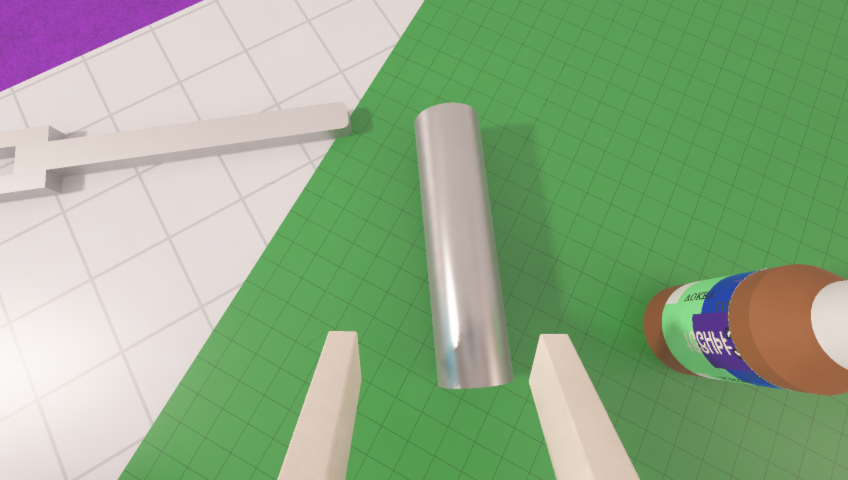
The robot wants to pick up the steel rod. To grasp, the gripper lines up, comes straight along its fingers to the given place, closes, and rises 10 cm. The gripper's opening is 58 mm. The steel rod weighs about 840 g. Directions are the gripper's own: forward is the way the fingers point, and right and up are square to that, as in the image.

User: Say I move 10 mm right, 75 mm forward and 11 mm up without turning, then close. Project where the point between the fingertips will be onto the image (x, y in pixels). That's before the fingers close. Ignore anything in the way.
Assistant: (461, 220)

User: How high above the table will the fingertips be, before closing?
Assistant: 16 mm

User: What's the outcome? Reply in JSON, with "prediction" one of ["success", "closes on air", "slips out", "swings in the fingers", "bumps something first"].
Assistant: {"prediction": "success"}

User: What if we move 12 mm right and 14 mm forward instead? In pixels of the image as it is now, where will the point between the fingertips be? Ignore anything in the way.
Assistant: (477, 329)

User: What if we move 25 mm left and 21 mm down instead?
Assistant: (374, 398)
